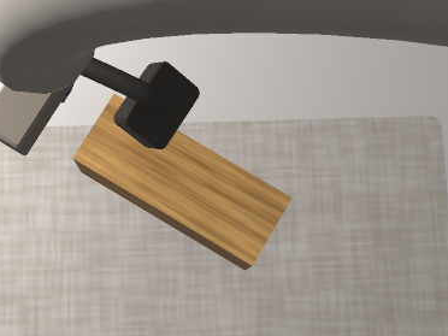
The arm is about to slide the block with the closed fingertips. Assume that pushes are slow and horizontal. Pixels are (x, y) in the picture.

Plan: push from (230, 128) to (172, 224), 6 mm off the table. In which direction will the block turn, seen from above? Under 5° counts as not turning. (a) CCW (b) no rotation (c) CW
c
